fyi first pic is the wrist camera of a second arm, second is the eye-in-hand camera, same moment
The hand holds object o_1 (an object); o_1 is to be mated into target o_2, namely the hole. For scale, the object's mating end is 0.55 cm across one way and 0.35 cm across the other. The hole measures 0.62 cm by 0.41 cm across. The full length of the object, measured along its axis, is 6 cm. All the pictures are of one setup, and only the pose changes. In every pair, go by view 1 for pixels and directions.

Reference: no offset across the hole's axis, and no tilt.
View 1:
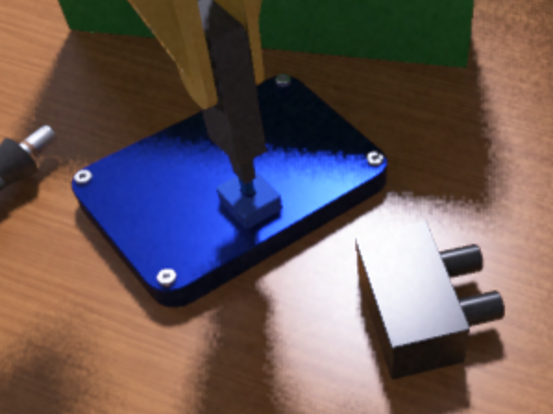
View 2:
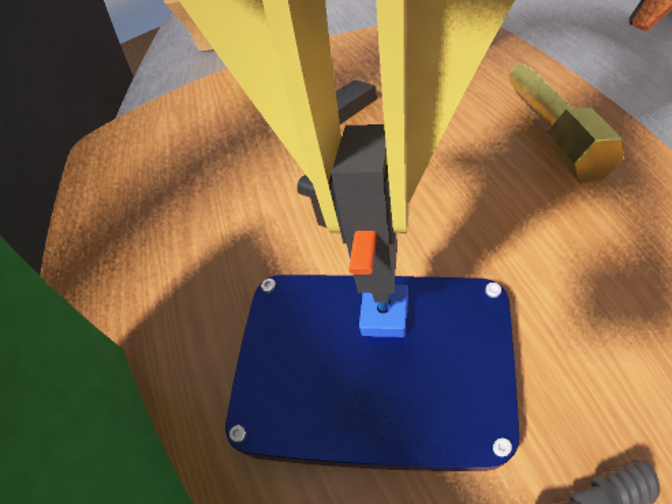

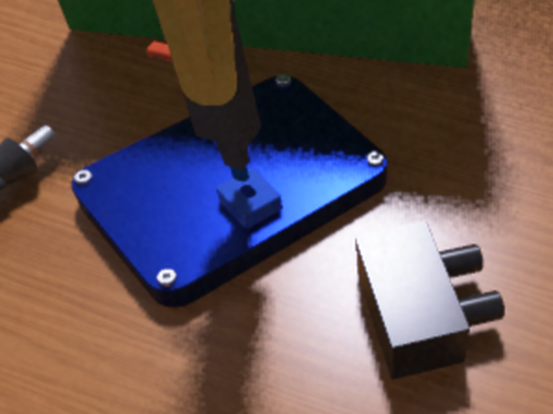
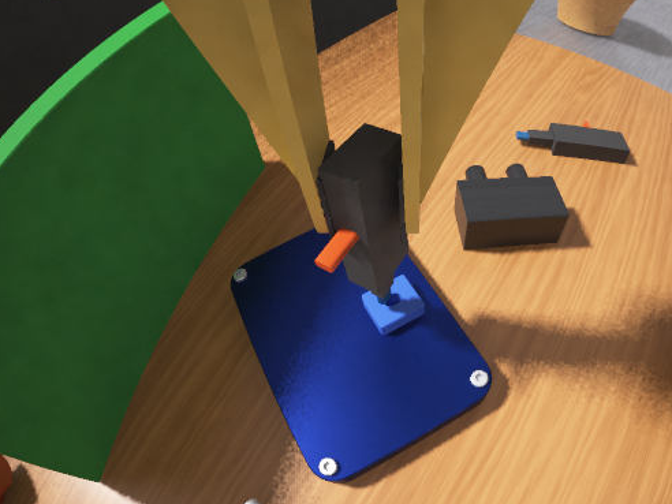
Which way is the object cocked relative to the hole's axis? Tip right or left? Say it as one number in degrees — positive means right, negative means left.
1.7

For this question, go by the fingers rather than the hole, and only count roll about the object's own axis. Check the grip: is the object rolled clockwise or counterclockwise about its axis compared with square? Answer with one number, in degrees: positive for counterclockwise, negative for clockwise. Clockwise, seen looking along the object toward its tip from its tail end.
-27.5

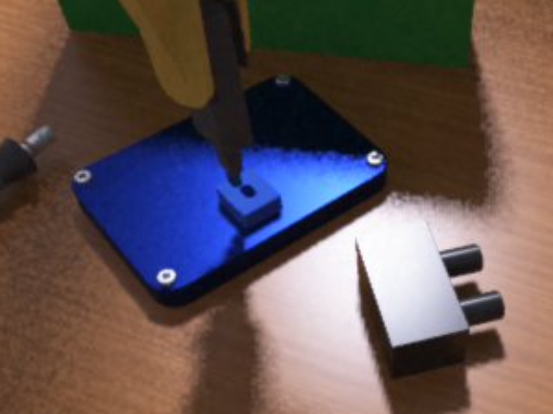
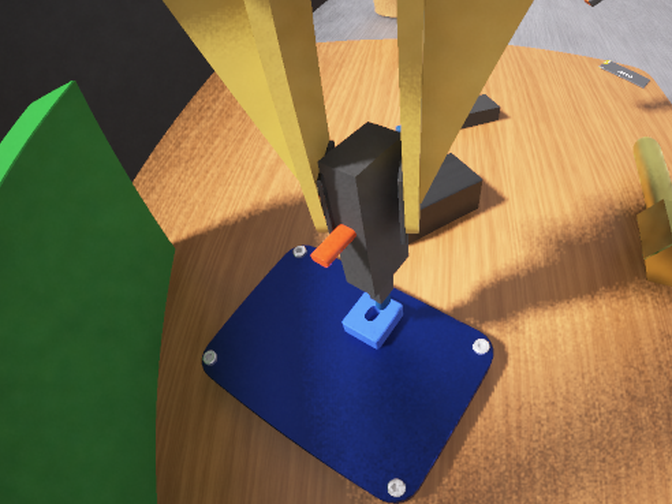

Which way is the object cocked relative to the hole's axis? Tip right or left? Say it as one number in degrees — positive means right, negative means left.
0.0

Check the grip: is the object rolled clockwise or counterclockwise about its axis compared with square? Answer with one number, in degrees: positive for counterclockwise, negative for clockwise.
-30.6

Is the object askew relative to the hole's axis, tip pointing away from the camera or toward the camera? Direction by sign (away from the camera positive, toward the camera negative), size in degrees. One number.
0.0

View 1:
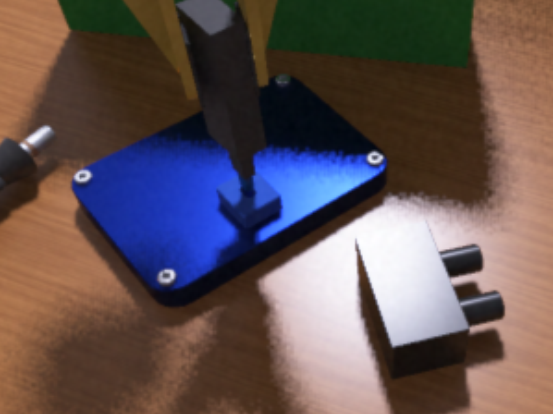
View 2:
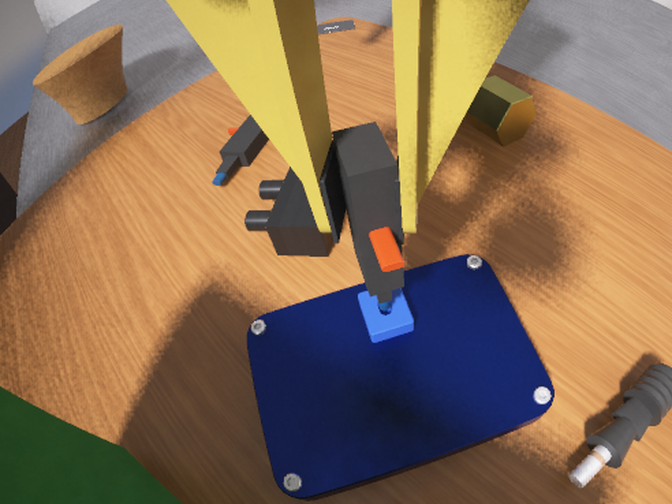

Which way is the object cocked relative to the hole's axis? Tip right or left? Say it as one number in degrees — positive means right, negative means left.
-0.1

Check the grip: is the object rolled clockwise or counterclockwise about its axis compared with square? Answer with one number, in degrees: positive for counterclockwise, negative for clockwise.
21.4

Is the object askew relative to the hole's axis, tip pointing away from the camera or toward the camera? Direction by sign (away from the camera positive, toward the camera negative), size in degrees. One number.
-0.1

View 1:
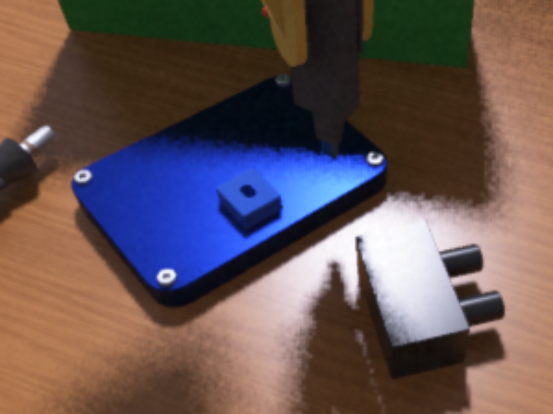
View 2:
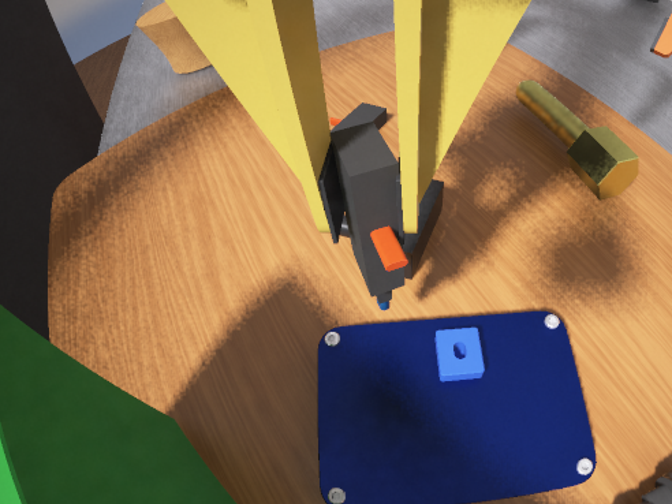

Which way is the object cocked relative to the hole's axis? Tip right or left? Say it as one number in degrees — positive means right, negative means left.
-0.9

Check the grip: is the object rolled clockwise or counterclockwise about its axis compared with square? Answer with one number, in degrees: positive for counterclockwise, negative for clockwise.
24.3

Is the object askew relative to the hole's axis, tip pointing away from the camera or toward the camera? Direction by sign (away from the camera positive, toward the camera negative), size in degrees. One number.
0.8

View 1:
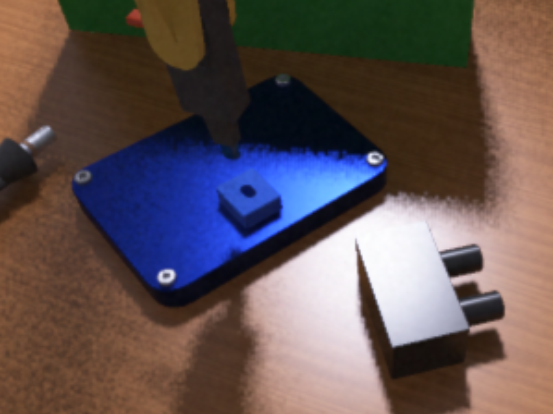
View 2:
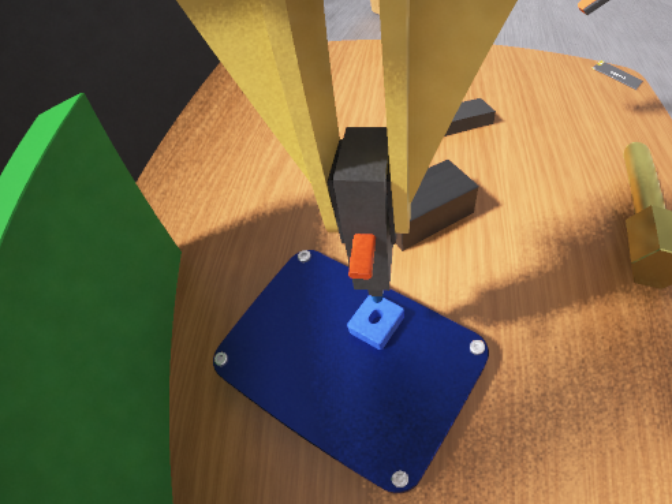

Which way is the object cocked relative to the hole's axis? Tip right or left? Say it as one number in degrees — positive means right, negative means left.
3.2

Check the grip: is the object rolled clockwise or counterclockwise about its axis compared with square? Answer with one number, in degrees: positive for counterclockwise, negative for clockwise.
-0.1
